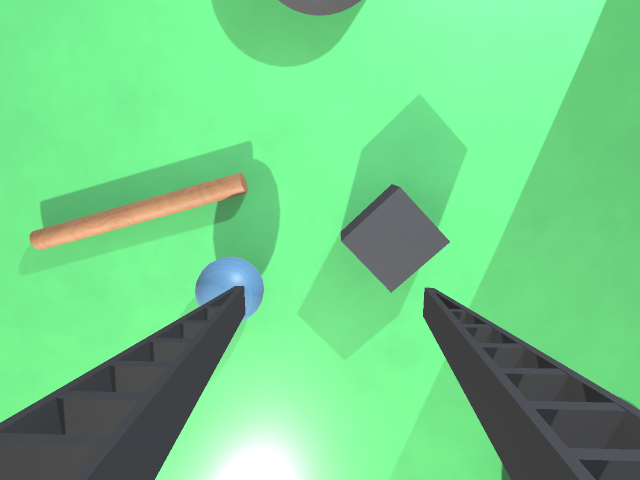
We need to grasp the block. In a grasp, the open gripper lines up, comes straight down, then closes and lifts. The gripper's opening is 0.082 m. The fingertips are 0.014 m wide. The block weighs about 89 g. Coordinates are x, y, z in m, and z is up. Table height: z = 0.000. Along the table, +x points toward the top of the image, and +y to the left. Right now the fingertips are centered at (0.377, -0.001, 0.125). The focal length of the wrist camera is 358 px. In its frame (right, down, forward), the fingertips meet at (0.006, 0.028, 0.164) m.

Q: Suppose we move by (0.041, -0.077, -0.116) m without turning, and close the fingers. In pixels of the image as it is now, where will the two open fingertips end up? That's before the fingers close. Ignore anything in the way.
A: (382, 192) and (493, 192)

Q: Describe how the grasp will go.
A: A finger hits the block on the way in.

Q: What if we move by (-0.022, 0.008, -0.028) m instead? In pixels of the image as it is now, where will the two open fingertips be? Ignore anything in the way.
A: (245, 318) and (394, 320)

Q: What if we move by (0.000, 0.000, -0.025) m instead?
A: (256, 282) and (412, 284)

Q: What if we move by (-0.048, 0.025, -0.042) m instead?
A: (224, 348) and (359, 350)

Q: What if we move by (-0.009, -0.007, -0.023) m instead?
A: (269, 299) and (425, 301)

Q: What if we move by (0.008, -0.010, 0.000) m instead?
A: (266, 284) and (447, 286)

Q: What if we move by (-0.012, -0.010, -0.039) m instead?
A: (278, 294) and (422, 295)

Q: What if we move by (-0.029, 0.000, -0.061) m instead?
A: (269, 307) and (397, 308)

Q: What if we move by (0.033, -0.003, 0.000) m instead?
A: (248, 228) and (435, 229)
